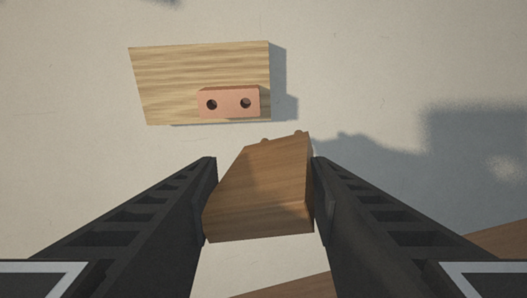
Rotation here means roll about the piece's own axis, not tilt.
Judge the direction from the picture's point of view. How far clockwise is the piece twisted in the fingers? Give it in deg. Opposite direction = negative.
-18.3
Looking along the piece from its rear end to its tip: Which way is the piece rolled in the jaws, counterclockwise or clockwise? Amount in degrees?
18.3° counterclockwise
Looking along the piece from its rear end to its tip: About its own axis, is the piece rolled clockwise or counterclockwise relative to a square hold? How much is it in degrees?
18.3° counterclockwise
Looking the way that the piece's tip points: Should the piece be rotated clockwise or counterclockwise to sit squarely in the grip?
Clockwise
